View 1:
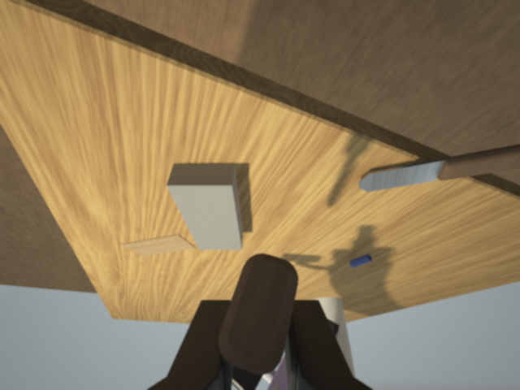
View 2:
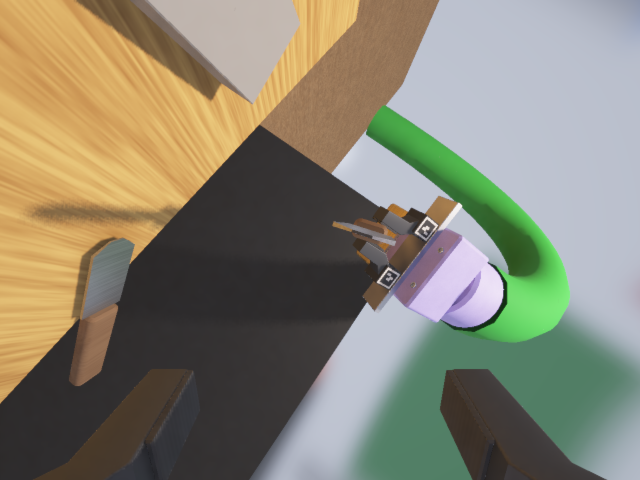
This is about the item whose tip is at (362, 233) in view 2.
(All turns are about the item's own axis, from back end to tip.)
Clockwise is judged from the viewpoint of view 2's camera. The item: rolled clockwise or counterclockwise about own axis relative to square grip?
counterclockwise
